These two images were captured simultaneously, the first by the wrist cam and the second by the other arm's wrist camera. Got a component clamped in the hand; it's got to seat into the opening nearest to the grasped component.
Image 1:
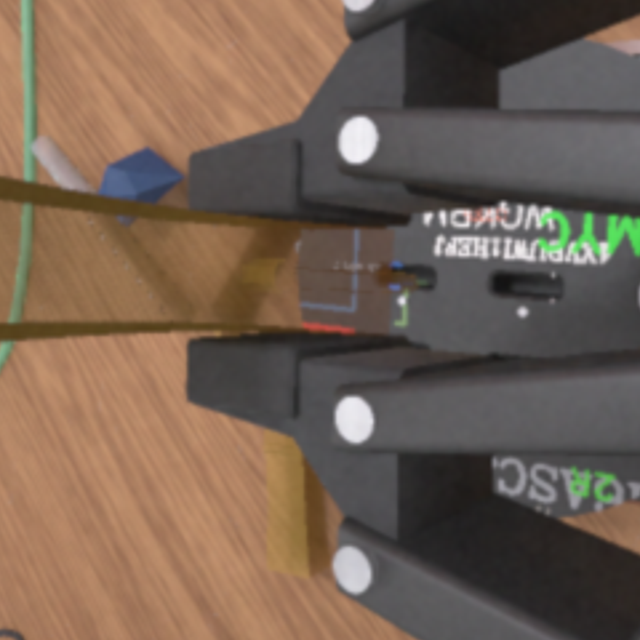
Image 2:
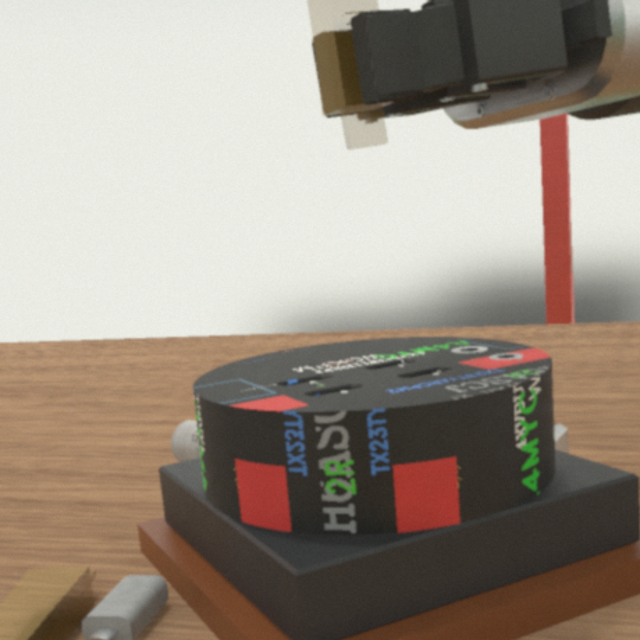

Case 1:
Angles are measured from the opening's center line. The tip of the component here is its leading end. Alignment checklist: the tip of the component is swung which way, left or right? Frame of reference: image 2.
right
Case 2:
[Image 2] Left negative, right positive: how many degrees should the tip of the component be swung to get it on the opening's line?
-6°
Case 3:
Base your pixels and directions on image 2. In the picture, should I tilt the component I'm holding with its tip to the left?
Yes
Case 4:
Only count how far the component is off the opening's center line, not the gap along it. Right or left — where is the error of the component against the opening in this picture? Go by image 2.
Left
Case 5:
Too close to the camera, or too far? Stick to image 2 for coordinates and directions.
Too far.
